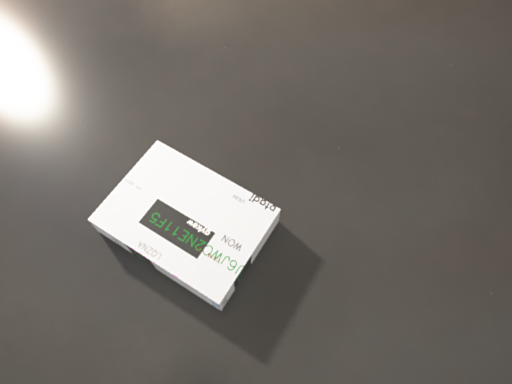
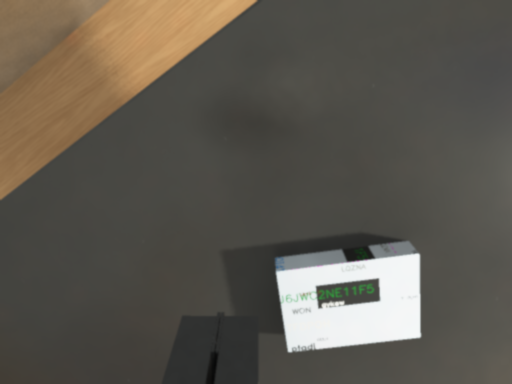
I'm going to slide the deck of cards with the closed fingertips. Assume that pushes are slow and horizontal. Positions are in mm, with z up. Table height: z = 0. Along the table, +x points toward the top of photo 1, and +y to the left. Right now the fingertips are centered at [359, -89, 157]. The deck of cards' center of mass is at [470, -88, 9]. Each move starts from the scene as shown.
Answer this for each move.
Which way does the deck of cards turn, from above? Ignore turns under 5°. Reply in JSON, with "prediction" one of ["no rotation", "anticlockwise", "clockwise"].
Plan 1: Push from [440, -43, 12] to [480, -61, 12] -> {"prediction": "clockwise"}
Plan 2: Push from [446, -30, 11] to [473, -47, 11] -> {"prediction": "clockwise"}
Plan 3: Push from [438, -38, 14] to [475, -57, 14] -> {"prediction": "clockwise"}
